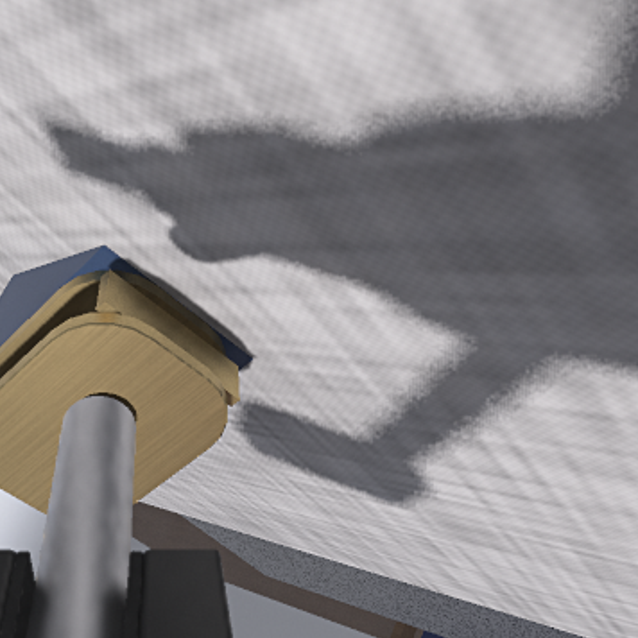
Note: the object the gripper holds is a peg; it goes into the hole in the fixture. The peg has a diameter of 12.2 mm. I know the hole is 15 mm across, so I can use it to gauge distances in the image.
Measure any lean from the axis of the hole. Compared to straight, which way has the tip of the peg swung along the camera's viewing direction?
Away from the camera

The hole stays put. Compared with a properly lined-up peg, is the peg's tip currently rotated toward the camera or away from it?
The tip is rotated 11° away from the camera.

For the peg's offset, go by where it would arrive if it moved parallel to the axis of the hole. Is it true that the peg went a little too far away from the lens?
No
